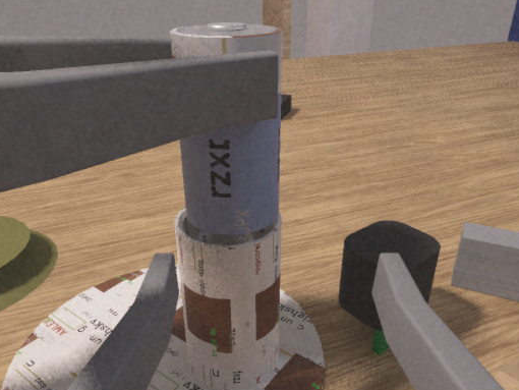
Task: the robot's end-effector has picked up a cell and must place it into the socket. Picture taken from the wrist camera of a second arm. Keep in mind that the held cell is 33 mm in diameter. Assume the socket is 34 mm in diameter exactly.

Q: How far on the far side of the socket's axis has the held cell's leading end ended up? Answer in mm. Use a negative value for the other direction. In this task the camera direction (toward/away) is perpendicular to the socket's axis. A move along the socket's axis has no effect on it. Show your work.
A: Bottom at (232, 212), socket at (228, 218)
Gap along the axis ≈ 4.9 mm
Pushed straight in, it lands at (233, 223)
Its miss has a component of 5.5 px to the near side
Scale that way ≈ 1.33 px/mm
Offset = 5.5 / 1.33 = 4.1 mm
So: -4.1
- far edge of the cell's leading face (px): (231, 192)
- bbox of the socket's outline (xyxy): [182, 198, 273, 242]
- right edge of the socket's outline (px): (273, 216)
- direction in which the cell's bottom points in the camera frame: [0.01, 0.88, 0.47]
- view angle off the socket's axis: 61°
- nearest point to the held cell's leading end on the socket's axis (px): (227, 206)
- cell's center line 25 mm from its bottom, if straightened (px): (230, 145)
